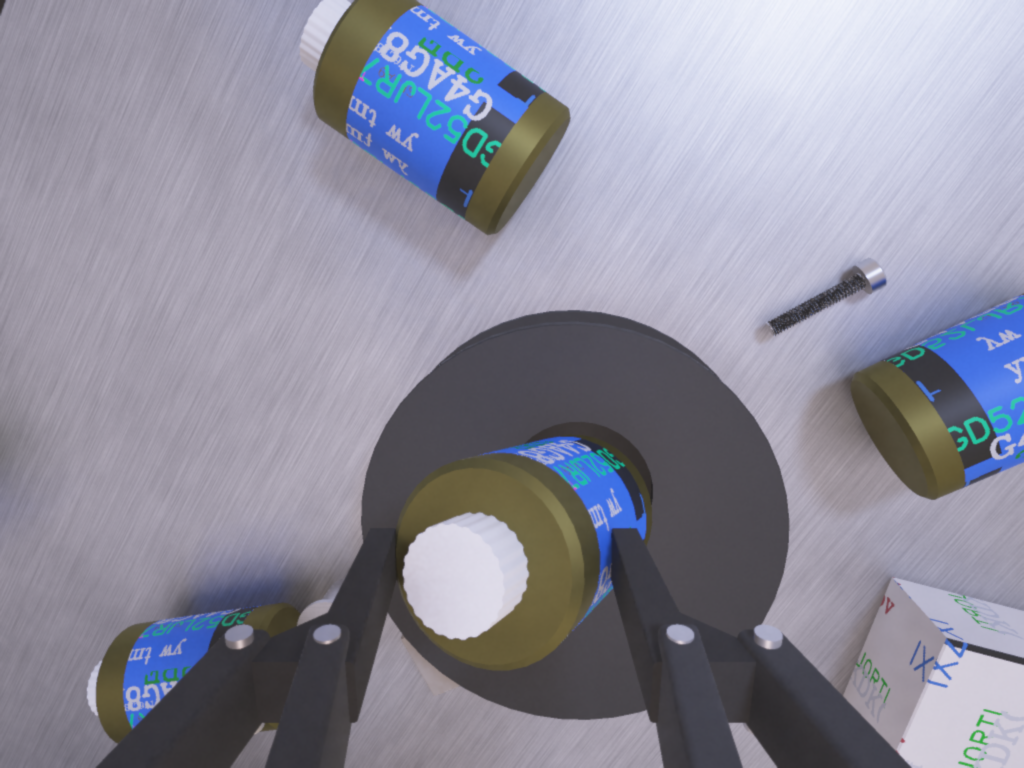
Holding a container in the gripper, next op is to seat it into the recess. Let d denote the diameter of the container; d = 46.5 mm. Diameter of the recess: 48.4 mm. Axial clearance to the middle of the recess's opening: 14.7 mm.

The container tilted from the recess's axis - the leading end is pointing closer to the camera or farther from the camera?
Farther
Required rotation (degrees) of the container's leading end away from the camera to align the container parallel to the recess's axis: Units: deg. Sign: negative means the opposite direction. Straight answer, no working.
-12
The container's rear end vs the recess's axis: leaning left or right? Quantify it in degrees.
Left, 18°
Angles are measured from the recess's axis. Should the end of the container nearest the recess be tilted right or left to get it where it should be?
left
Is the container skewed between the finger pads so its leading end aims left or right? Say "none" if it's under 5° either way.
Right
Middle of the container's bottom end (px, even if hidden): (578, 509)
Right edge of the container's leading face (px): (646, 515)
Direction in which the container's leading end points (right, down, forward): [0.41, -0.01, 0.91]
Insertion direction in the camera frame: [0.11, -0.22, 0.97]
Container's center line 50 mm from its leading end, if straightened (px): (578, 593)
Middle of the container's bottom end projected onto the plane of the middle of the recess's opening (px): (578, 491)
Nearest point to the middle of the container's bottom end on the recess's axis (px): (578, 510)
